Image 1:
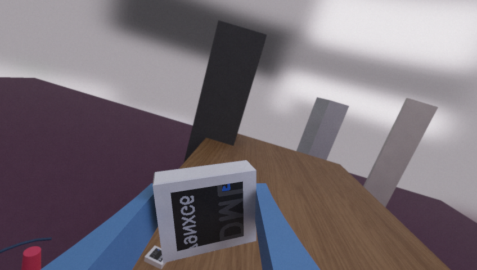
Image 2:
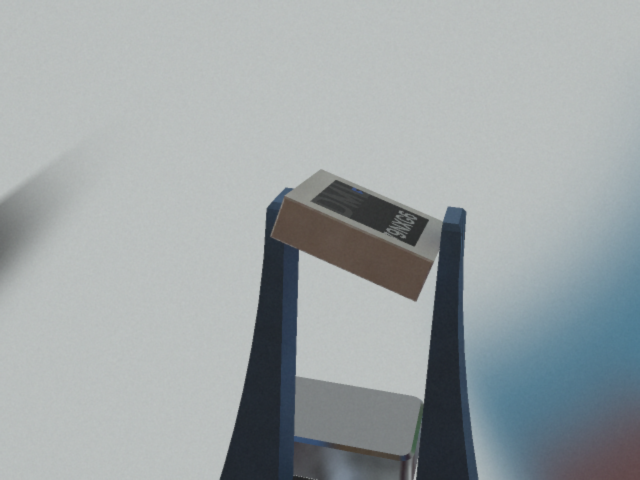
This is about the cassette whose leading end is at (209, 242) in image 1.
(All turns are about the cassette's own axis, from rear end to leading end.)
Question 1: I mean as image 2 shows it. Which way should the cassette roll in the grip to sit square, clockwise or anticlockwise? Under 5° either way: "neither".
anticlockwise
